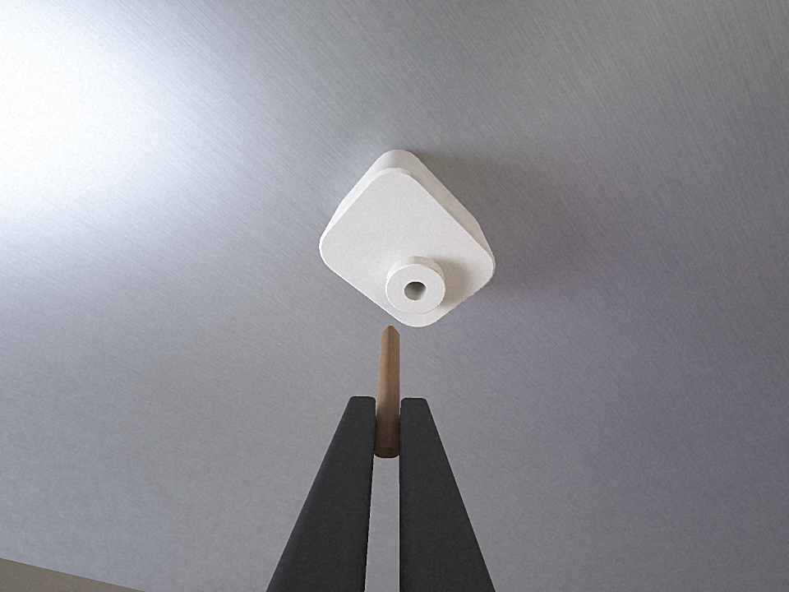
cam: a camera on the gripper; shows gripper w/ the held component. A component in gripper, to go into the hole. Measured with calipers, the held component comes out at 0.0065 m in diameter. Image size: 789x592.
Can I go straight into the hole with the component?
Not yet. Swing the component's rear end 6° to the near side, pivoting on its tip. Move the component 8.4 mm right and 8.7 mm to the near side. Then slide it straight in.
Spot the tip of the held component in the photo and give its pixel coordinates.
x=390, y=328
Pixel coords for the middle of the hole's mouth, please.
x=415, y=291
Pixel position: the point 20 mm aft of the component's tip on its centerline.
x=389, y=376
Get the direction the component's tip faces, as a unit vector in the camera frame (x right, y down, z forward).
[0.01, -0.65, 0.76]
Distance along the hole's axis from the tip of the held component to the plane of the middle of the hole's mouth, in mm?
10.5 mm
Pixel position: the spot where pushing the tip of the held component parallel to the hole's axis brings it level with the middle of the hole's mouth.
x=392, y=309
